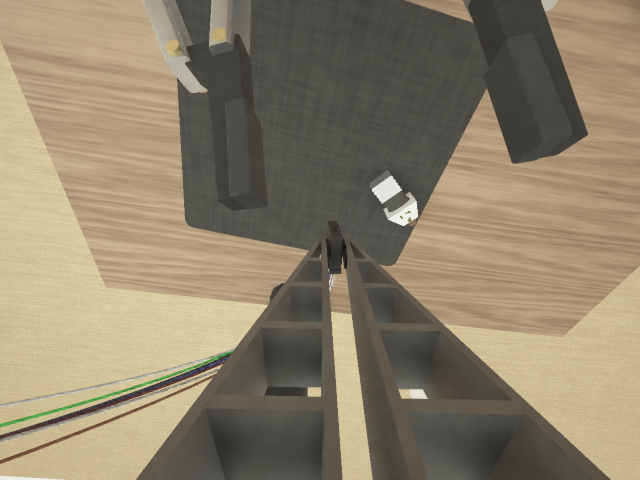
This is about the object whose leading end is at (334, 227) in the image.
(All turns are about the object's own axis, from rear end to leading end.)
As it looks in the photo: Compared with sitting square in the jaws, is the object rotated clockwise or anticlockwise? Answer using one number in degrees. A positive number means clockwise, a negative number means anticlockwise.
-4.5
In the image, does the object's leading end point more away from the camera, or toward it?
toward
